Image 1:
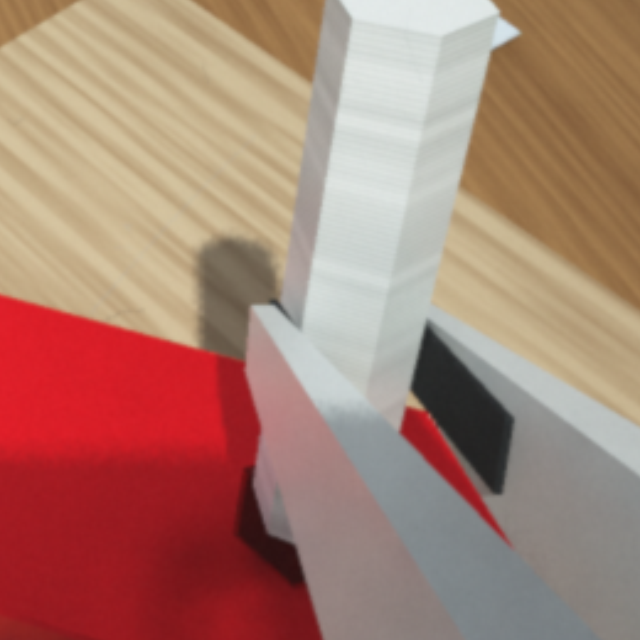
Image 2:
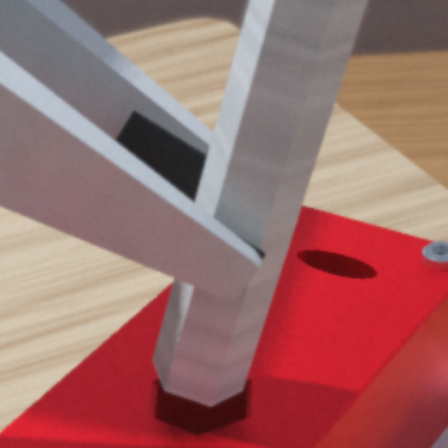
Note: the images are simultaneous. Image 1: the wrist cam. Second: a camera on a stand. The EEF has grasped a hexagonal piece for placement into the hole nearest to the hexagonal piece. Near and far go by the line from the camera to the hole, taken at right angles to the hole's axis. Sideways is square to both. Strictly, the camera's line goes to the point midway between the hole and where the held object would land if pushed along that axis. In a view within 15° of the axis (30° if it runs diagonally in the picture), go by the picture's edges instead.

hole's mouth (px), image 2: [200, 398]
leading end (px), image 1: [313, 505]

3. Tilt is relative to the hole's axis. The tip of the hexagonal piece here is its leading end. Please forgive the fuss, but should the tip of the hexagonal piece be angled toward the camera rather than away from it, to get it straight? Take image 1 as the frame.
No
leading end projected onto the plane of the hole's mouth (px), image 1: [304, 521]
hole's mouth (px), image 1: [301, 518]
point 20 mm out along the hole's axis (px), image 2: [196, 288]

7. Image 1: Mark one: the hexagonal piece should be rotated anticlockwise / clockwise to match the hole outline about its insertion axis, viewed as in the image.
clockwise

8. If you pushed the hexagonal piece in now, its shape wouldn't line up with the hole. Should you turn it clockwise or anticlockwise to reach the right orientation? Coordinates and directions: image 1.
Turn it clockwise.
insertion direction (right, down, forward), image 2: [0.06, 0.81, 0.58]
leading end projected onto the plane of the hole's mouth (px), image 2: [198, 398]
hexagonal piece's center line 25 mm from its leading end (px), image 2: [237, 238]
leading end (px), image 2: [197, 375]
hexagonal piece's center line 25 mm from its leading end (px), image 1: [343, 350]
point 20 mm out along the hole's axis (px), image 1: [345, 440]
